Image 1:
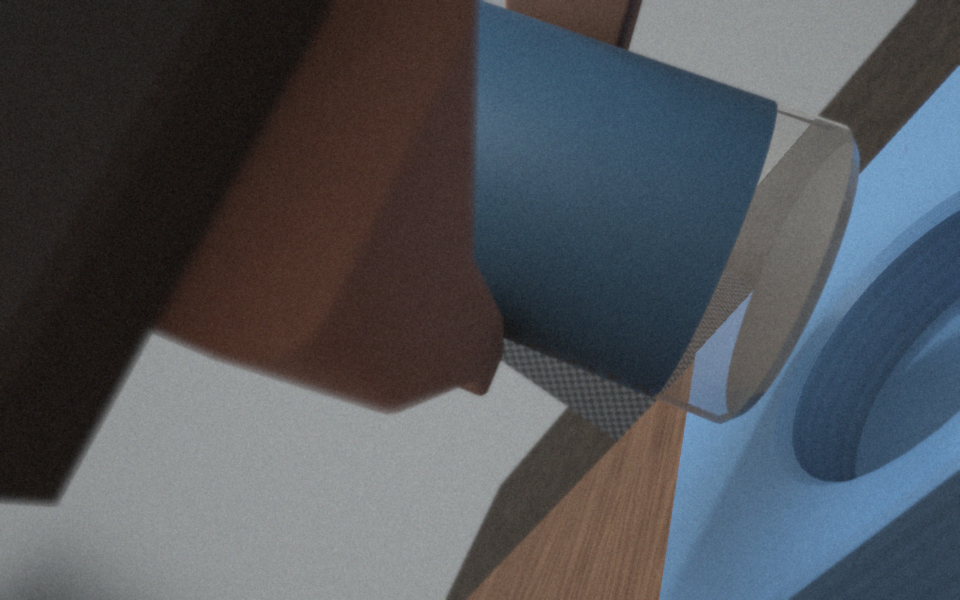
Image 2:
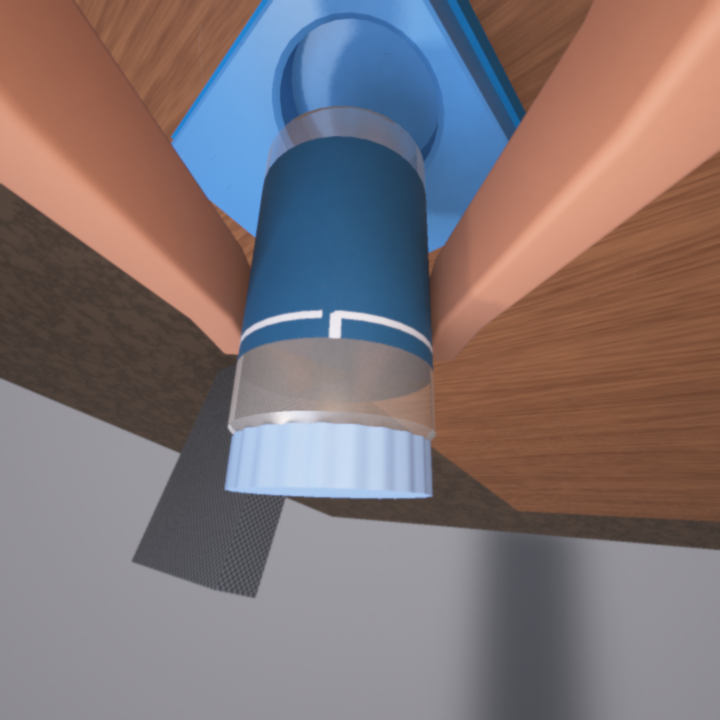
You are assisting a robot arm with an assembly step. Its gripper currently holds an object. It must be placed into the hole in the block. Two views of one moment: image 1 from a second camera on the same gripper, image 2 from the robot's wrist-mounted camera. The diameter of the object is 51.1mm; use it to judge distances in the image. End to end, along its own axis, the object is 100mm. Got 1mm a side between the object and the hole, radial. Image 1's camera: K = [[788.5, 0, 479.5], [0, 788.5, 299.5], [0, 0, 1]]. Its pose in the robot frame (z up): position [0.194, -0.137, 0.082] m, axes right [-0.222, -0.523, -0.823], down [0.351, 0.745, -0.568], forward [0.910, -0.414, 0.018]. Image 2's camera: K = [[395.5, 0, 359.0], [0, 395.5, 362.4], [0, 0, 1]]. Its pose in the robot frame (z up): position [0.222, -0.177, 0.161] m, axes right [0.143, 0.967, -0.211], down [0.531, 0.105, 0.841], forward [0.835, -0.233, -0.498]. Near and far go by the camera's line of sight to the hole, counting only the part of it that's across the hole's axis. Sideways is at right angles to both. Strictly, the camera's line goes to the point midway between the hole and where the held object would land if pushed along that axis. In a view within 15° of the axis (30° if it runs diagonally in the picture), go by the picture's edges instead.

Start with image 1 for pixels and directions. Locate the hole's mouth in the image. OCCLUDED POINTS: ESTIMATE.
(901, 324)
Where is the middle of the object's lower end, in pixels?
(785, 281)
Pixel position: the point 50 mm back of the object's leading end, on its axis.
(500, 175)
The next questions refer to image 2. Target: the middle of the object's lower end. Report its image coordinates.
(346, 176)
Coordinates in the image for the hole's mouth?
(356, 122)
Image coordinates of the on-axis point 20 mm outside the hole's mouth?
(342, 158)
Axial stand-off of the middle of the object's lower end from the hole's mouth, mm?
15.6 mm
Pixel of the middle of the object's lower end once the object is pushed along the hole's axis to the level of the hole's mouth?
(356, 149)
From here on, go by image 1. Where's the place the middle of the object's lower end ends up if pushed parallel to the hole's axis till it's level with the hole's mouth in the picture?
(865, 336)
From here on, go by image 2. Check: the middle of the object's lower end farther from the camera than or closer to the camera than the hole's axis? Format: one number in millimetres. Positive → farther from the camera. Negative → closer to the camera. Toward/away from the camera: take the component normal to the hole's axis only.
8.3
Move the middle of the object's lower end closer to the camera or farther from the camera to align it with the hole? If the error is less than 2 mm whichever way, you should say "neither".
Closer
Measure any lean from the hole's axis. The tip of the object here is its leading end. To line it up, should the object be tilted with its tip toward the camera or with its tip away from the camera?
Tilt it 5.5° with its tip away from the camera.
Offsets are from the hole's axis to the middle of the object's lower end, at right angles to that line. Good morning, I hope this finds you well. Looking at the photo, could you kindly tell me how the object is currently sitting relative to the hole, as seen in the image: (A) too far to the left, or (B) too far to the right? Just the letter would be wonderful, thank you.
B
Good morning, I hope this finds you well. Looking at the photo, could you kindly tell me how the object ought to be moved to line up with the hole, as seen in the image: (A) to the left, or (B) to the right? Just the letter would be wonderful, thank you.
A
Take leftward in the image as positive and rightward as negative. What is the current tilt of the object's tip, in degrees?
13.4°
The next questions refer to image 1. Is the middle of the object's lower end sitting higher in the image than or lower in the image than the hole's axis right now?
Lower
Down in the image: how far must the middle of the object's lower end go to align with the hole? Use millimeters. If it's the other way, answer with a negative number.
-4.5
